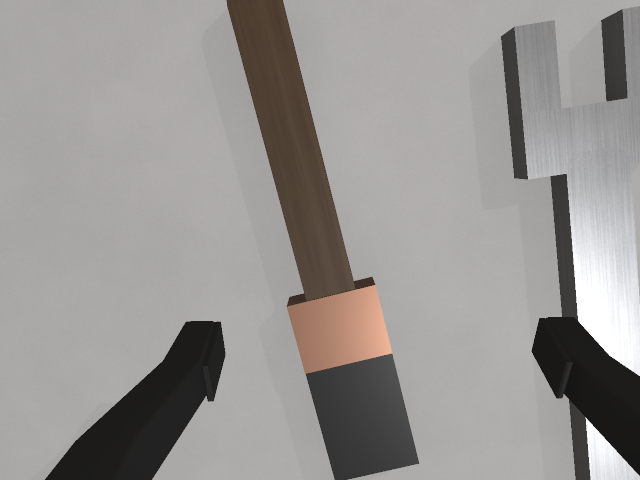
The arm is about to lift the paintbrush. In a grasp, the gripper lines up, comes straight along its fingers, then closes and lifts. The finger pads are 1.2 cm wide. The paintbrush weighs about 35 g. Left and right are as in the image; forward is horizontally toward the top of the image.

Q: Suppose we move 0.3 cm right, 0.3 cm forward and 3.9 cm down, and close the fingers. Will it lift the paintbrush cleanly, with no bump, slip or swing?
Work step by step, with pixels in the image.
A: Open fingertips: (252, 293) and (498, 290)
Their height above the table: 0.8 cm
Way in: clear.
The fingers overlap it by 0.8 cm from their tips.
Width at the pads: 3.5 cm
Once gripped, the pads press on it about 10° from head-on.
Weight: about 35 g
Center of mass: (326, 273)
The pads can hold that.
Answer: Yes

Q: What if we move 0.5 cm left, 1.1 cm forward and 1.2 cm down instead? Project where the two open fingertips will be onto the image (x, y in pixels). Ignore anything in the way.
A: (215, 290) and (505, 287)

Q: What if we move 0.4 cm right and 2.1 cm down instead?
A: (249, 316) and (521, 312)
